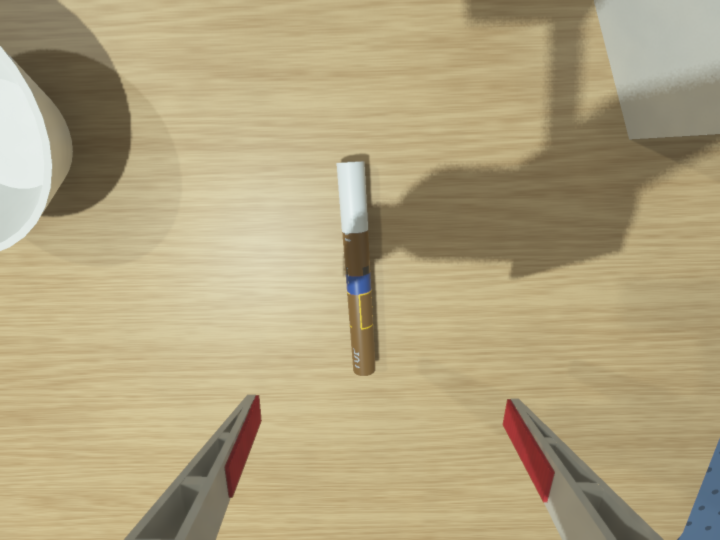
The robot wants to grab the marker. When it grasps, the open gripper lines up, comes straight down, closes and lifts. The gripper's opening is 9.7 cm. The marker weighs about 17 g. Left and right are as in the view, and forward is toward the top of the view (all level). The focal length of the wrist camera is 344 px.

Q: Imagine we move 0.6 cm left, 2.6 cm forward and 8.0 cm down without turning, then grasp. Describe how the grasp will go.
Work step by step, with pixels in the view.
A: Open fingertips: (283, 277) and (446, 280)
Their height above the table: 2.4 cm
Way in: clear.
Between the pads: nothing. They close 0.8 cm short of it.
Answer: The fingers miss it, and close on air.

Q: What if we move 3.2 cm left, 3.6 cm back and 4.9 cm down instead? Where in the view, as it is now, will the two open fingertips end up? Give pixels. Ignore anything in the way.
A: (234, 399) and (405, 402)

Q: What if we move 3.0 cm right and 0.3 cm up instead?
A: (336, 413) and (585, 417)
